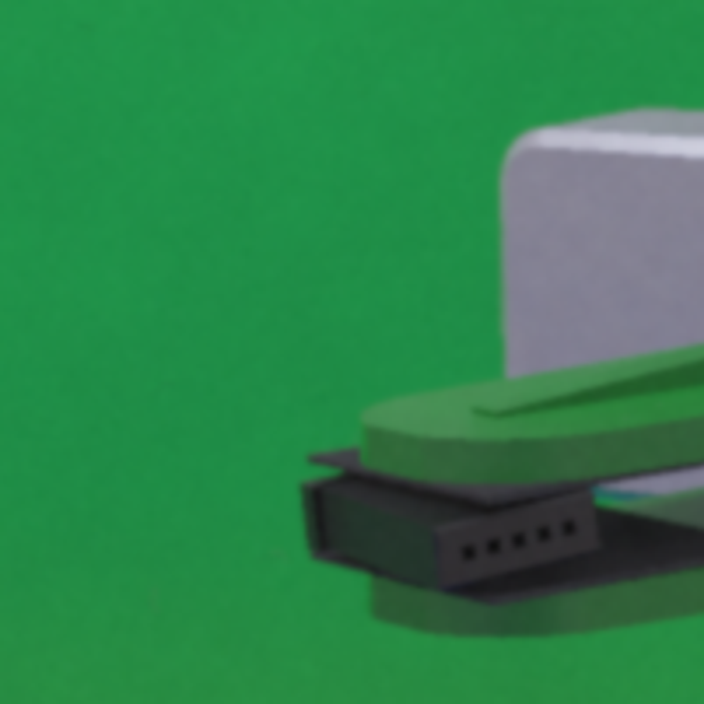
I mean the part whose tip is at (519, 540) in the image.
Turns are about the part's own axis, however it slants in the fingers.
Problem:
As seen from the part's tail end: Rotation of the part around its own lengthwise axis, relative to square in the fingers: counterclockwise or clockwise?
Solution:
Clockwise
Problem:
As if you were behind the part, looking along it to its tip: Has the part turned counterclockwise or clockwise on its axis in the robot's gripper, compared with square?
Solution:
Clockwise
